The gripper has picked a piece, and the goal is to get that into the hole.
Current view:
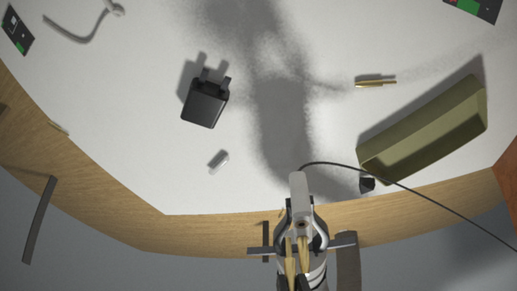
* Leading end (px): (288, 237)
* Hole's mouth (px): (301, 224)
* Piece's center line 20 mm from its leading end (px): (289, 262)
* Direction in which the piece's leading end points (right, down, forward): [0.04, -0.54, 0.84]
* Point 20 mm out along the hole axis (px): (304, 249)
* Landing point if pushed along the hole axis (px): (287, 231)
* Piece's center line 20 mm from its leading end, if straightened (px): (289, 262)
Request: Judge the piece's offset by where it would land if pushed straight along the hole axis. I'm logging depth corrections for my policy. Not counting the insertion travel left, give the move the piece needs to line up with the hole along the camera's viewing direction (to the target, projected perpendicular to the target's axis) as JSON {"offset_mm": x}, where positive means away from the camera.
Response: {"offset_mm": -7.2}
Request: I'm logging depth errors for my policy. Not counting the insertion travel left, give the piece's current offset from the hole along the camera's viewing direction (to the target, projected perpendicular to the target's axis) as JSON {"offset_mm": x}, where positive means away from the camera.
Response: {"offset_mm": 7.2}
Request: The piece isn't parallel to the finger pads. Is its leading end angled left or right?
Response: Right
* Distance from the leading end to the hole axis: 12.4 mm
